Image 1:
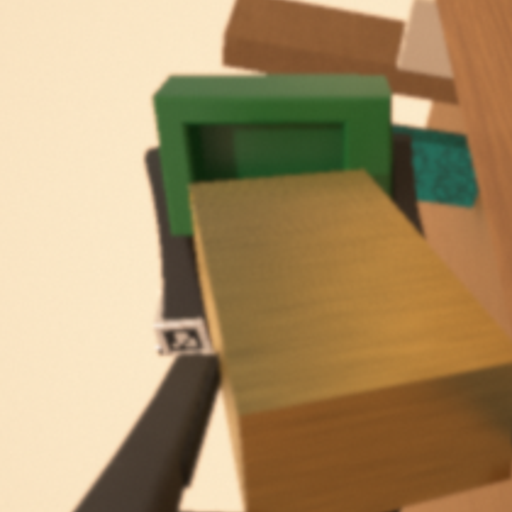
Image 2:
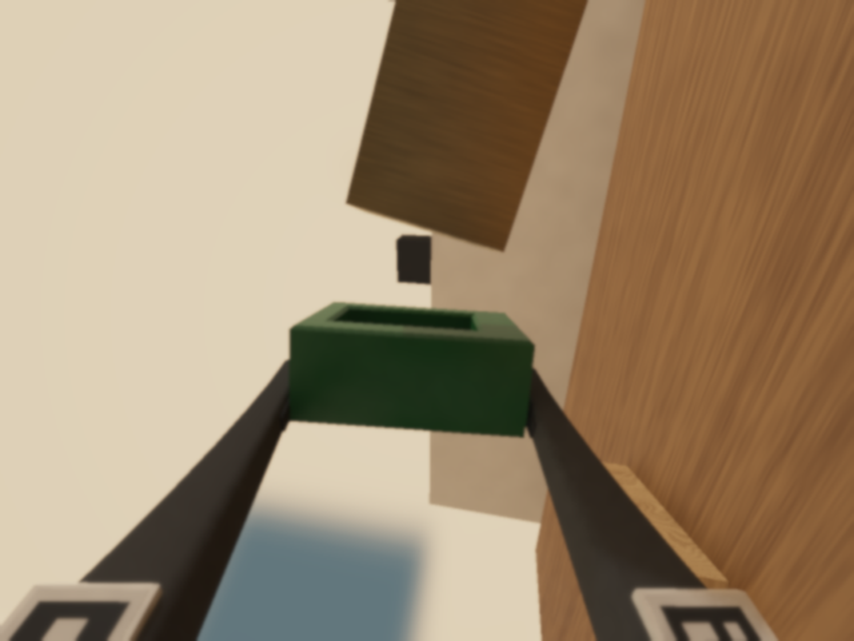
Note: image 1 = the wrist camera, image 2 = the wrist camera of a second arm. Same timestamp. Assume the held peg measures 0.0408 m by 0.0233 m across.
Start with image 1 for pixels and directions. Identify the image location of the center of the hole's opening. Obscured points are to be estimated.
(269, 167)
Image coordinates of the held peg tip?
(282, 222)
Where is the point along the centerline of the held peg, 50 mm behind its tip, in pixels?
(333, 330)
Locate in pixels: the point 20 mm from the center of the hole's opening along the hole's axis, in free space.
(264, 195)
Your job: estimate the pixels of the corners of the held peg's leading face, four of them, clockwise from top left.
(189, 184), (363, 169), (363, 254), (199, 275)
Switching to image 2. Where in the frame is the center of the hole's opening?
(407, 316)
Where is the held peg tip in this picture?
(426, 230)
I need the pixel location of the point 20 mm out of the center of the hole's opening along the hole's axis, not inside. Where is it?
(411, 249)
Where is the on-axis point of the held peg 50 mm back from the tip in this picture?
(483, 34)
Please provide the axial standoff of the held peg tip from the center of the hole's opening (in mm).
25.7 mm
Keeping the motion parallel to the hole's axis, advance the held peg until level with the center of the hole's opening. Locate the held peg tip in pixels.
(421, 321)
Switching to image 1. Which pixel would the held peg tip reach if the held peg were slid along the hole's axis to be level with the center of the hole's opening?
(286, 183)
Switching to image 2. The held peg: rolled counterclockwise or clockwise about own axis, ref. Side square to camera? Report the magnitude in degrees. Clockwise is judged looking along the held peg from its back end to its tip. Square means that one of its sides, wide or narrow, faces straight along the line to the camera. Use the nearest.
clockwise, 3 deg
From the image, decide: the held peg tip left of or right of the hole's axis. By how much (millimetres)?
right, 4.0 mm
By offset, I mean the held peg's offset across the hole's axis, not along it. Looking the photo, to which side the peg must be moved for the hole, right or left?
Left
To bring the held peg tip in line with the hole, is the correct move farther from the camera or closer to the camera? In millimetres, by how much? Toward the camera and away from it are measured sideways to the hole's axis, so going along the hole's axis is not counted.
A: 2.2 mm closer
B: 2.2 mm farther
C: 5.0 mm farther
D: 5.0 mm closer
C
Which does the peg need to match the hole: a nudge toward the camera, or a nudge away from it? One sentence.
It needs a nudge away from the camera.
